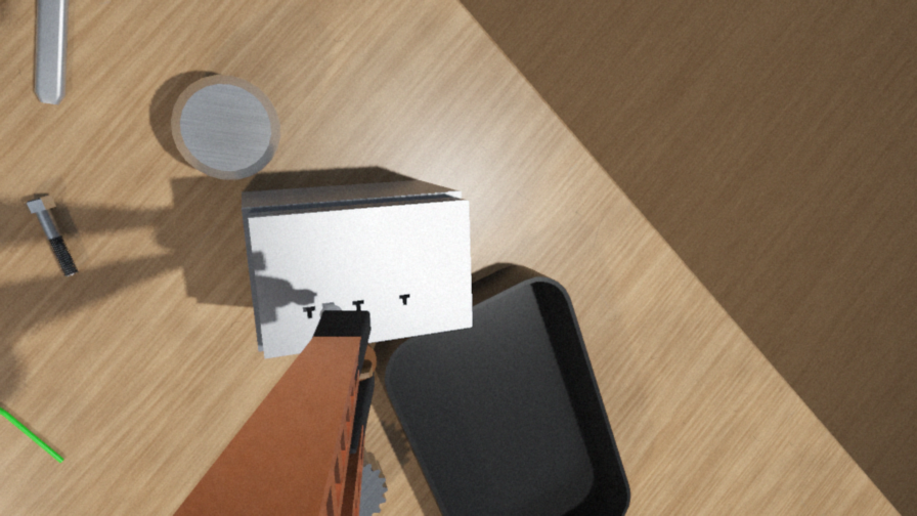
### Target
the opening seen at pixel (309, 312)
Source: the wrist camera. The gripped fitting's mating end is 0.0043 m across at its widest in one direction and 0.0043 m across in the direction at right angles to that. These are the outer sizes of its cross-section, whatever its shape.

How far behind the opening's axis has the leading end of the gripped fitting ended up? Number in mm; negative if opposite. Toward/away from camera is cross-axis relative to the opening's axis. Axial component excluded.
-2

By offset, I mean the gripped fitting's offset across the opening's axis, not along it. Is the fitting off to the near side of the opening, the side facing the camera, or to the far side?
near
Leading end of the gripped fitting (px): x=328, y=307
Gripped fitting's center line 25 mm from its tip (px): x=339, y=329
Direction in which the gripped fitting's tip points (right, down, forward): [-0.34, -0.19, 0.92]
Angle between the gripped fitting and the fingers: 23°
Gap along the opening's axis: 10 mm
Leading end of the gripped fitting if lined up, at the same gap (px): x=312, y=321
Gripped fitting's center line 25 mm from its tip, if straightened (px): x=338, y=329
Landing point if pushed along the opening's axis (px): x=324, y=300
